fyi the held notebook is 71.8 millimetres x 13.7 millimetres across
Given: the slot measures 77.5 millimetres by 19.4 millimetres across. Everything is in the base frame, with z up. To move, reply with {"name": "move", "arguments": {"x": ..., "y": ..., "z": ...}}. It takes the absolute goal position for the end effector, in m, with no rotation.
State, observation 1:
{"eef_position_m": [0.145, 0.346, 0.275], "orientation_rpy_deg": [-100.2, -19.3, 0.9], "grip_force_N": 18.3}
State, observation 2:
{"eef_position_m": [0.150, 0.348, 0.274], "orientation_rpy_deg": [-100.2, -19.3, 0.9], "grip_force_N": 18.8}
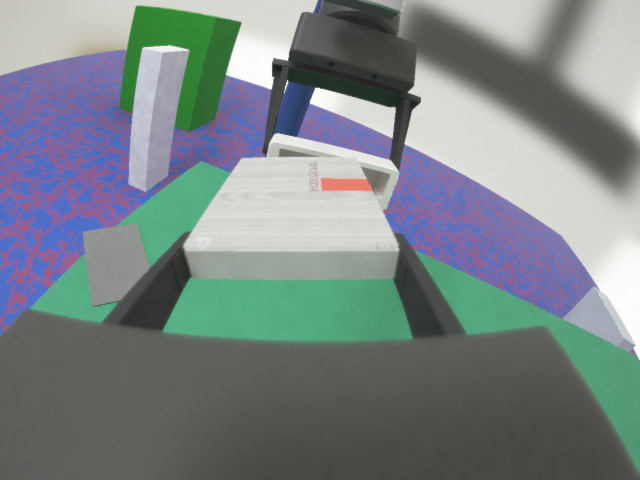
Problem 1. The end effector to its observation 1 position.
{"name": "move", "arguments": {"x": 0.145, "y": 0.346, "z": 0.275}}
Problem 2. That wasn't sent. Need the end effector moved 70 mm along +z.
{"name": "move", "arguments": {"x": 0.150, "y": 0.348, "z": 0.344}}
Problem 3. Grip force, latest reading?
18.8 N
